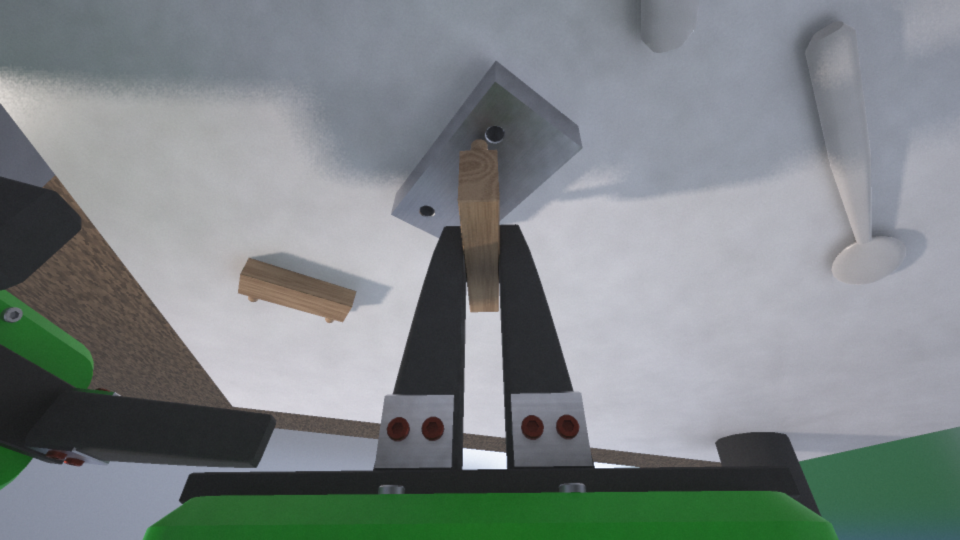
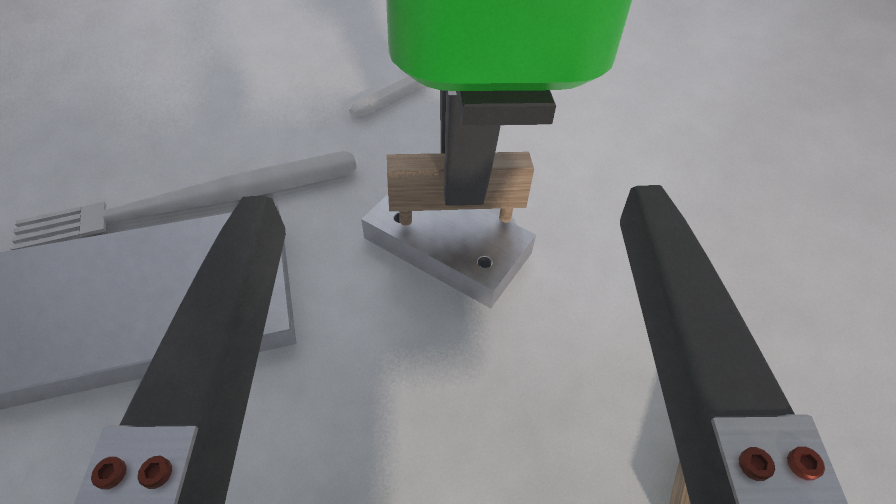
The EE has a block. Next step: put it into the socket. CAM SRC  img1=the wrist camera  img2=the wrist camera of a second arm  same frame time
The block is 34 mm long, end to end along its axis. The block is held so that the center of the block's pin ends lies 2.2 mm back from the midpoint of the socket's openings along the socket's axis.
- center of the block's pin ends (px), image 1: (481, 195)
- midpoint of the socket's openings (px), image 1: (457, 177)
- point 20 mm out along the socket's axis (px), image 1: (453, 215)
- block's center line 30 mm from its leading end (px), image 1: (481, 257)
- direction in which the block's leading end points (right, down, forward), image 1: [0.00, -0.80, 0.59]
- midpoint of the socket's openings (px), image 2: (441, 238)
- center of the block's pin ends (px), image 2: (455, 220)
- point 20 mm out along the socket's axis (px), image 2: (442, 207)
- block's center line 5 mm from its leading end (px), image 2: (456, 212)
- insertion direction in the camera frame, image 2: [-0.03, 0.63, 0.77]
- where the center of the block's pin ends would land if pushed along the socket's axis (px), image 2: (455, 223)
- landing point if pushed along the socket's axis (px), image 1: (481, 191)
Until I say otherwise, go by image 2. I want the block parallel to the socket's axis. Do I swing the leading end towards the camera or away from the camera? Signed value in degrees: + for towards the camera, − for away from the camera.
-3
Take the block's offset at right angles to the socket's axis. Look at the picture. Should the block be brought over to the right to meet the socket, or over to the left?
left
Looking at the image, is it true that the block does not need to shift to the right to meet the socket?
Yes
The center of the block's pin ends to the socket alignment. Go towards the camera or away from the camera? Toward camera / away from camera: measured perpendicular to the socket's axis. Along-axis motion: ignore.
towards
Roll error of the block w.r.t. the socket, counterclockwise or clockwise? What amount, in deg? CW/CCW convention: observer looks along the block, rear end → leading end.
counterclockwise, 38°
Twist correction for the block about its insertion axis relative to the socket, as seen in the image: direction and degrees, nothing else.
clockwise 38°
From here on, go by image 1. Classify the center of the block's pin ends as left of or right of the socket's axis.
right
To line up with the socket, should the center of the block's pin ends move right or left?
left
